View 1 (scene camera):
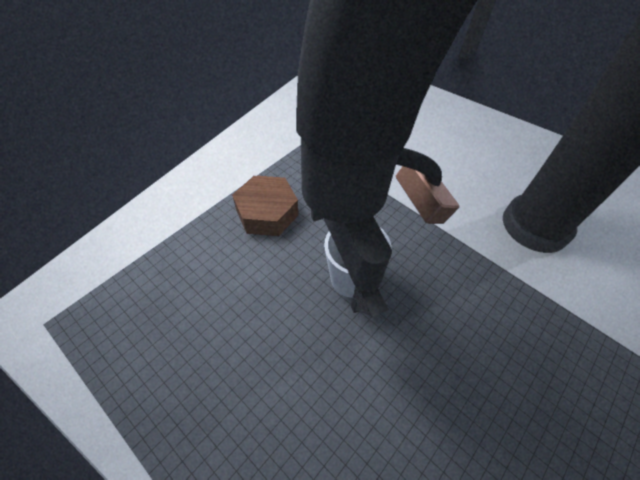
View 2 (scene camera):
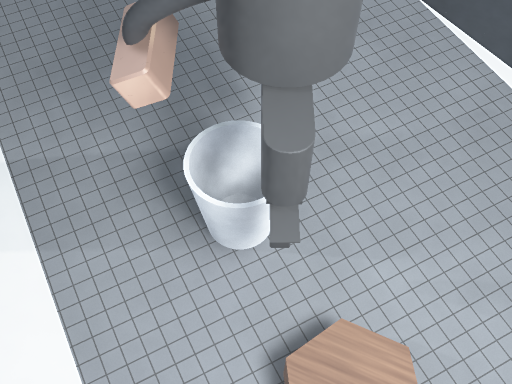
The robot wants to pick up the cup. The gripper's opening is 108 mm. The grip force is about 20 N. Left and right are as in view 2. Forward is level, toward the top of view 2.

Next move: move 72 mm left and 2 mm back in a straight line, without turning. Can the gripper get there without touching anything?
Yes
